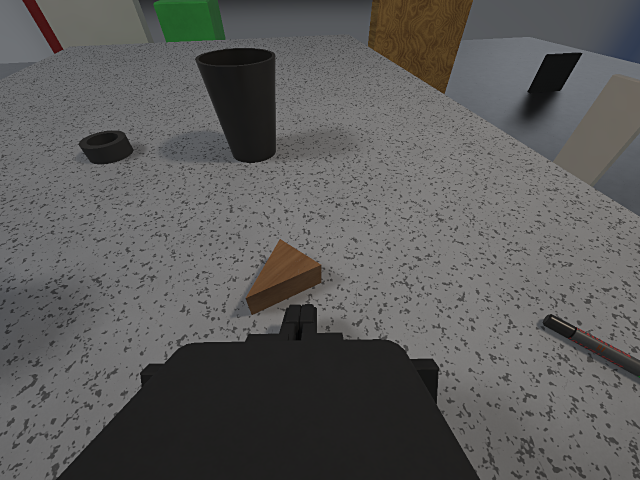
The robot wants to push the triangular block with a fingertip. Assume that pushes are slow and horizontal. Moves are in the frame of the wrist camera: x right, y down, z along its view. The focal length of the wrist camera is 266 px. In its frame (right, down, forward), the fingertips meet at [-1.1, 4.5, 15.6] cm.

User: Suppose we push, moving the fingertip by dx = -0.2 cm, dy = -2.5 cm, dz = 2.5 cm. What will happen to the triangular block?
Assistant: It slides, and turns counterclockwise by about 20° (seen from above).

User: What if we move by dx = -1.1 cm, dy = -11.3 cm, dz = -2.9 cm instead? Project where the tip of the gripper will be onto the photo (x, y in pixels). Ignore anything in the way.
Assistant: [274, 97]

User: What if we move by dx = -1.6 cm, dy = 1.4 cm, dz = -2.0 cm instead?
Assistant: [267, 356]

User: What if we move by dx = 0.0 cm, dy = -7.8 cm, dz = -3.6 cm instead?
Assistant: [296, 167]
